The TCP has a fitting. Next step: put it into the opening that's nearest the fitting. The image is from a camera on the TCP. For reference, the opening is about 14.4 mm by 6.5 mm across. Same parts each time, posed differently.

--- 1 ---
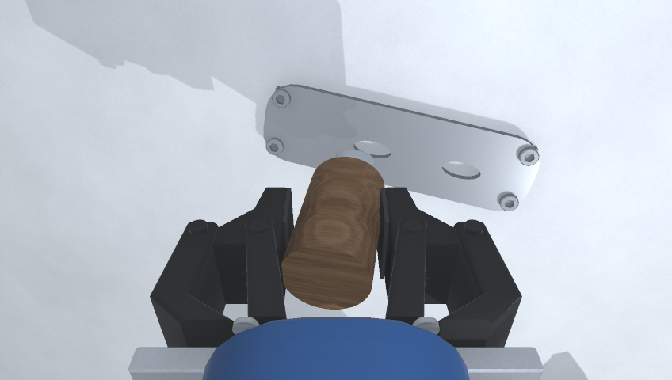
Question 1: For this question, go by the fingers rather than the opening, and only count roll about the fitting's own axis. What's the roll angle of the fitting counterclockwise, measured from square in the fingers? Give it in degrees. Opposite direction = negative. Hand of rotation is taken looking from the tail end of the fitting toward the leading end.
-4

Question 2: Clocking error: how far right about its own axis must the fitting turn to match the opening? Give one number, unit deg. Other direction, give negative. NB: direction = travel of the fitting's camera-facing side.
6

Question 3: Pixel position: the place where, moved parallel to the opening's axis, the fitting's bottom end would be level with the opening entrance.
(358, 146)

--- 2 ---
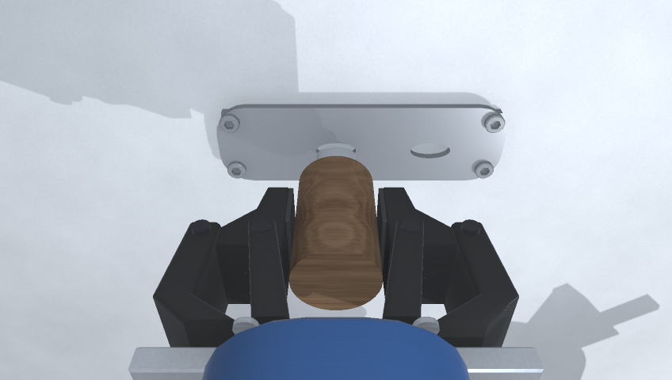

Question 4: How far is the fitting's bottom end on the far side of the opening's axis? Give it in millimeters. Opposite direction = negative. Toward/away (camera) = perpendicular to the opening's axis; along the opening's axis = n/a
0.0

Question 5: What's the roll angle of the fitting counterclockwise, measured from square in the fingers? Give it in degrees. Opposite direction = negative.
0

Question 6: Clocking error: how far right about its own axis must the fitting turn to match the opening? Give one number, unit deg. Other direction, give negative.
0

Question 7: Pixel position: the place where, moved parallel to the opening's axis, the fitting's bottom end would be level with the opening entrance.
(335, 150)

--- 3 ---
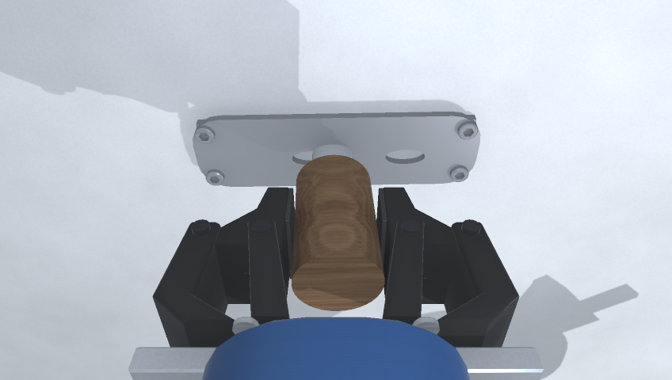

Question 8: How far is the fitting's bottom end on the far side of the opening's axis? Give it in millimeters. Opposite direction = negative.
-5.0

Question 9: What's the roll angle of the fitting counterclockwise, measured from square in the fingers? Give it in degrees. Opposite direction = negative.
0

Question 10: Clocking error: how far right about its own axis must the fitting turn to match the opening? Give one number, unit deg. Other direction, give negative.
-1

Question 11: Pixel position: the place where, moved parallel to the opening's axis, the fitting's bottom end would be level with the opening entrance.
(331, 148)
